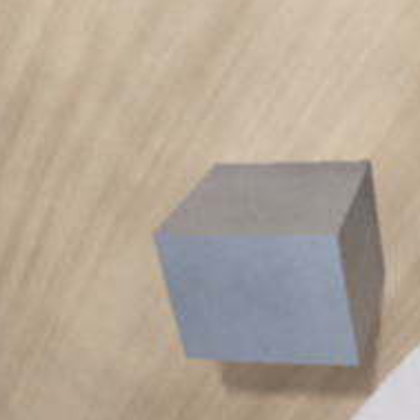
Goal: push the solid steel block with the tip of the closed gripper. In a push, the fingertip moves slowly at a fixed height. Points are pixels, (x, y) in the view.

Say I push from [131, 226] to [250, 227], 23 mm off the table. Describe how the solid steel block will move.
It slides, and turns clockwise by about 20° (seen from above).
